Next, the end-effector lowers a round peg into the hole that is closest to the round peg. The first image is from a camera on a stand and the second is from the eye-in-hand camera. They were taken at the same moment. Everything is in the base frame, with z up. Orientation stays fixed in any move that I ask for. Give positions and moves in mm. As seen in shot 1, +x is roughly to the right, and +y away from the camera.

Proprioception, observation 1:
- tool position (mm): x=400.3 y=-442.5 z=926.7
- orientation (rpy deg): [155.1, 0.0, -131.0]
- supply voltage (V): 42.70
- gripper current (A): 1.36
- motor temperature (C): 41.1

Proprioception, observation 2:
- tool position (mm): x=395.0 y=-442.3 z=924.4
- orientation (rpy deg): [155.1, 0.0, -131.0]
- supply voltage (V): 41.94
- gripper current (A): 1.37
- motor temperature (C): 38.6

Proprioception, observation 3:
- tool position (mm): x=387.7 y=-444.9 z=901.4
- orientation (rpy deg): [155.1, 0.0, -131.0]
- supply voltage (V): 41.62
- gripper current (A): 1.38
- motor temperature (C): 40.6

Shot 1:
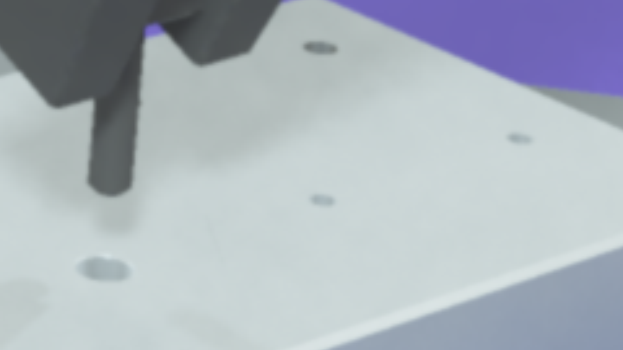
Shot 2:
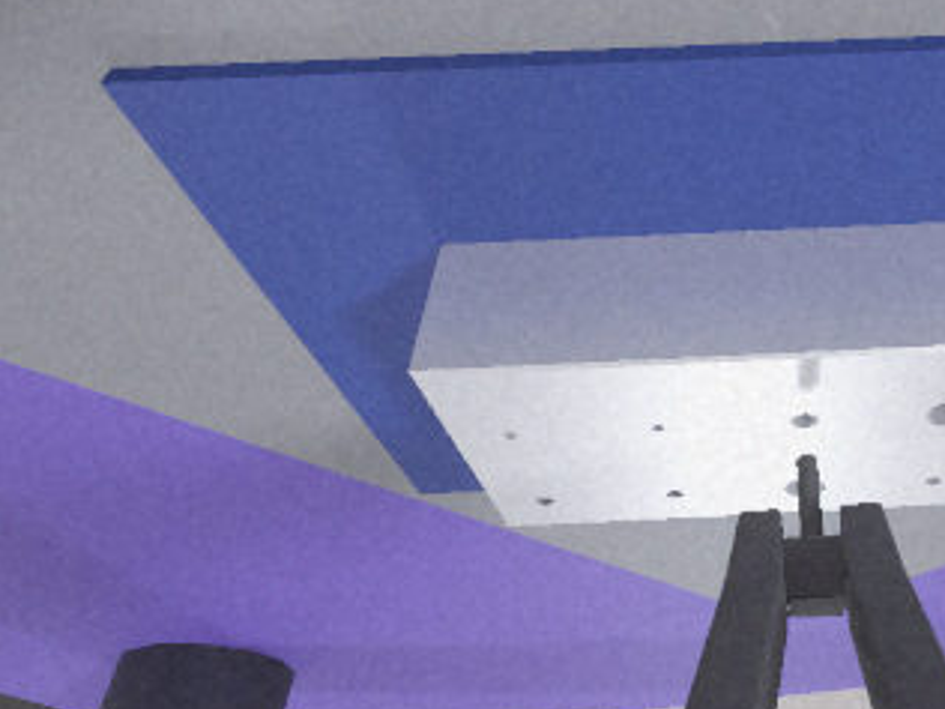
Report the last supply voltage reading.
41.62 V
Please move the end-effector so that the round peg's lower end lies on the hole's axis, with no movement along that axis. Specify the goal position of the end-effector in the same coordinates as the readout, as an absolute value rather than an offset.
x=387.9 y=-445.1 z=901.4
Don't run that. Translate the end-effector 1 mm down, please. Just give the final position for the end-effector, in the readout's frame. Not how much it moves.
x=387.7 y=-444.9 z=900.4
